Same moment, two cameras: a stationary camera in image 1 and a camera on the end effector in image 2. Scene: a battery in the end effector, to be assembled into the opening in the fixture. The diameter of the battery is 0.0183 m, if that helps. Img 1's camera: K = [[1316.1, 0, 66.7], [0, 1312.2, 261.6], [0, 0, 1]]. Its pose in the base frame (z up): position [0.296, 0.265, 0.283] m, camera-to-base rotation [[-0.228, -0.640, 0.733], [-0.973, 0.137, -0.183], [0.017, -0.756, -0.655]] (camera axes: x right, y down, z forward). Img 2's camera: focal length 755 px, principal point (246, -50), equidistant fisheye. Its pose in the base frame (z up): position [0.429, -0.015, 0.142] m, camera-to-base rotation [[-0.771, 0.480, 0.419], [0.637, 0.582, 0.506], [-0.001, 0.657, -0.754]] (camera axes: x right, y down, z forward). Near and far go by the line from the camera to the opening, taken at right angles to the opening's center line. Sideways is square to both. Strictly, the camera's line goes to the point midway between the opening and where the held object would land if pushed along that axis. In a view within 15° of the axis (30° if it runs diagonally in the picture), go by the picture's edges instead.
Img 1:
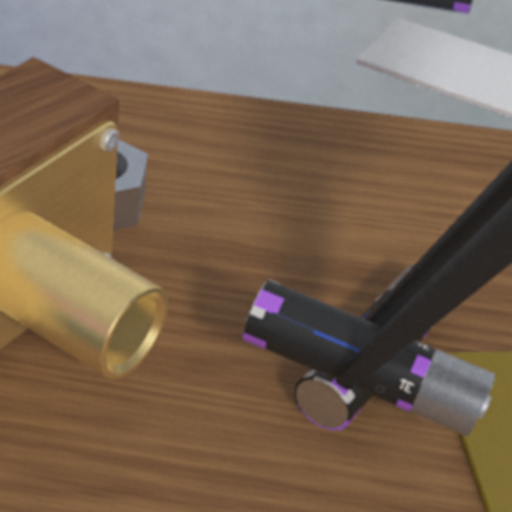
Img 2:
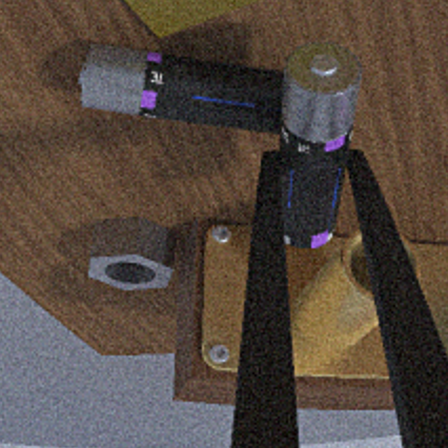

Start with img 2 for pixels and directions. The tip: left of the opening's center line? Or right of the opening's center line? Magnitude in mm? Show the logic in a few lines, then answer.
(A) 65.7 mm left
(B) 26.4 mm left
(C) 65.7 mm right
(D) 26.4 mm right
Tip at (304, 223), opening at (382, 262)
Gap along the axis ≈ 16.8 mm
Pushed straight in, it lands at (287, 247)
Its miss has a component of 82.1 px left
Scale that way ≈ 3.11 px/mm
Offset = 82.1 / 3.11 = 26.4 mm
Answer: B
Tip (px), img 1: (255, 309)
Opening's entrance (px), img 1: (135, 333)
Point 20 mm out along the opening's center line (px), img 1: (195, 369)
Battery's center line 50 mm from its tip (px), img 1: (427, 382)
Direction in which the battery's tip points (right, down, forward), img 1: [-0.88, -0.38, 0.27]
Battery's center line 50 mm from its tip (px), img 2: (318, 110)
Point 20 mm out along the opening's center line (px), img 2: (408, 234)
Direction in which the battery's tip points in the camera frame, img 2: [-0.01, 0.82, 0.58]
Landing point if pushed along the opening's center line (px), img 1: (206, 282)
